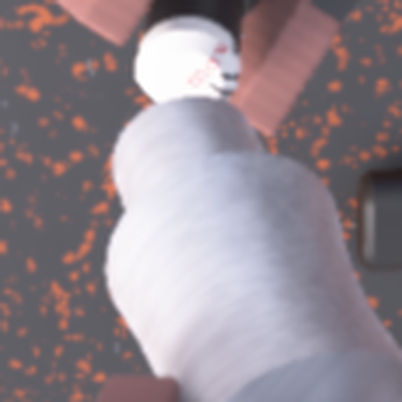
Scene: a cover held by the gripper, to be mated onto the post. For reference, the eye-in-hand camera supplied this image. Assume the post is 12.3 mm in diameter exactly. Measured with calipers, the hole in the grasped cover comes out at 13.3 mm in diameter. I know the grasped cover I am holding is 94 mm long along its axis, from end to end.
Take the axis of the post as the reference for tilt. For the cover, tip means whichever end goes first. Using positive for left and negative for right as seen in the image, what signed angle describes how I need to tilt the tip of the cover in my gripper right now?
-17.8°
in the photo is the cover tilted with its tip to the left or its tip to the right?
left
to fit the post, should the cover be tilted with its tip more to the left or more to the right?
right
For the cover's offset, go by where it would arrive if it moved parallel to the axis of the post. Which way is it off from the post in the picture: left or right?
Right
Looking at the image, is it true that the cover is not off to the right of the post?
No
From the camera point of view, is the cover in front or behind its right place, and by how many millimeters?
Behind, 2 mm
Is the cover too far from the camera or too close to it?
Too far from the camera, by 2 mm.
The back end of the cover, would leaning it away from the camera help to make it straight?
Yes
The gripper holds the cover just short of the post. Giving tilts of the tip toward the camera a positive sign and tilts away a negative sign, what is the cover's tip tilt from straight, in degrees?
-3.7°
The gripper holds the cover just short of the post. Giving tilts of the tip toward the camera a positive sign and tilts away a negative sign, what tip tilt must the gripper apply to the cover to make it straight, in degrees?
+3.7°
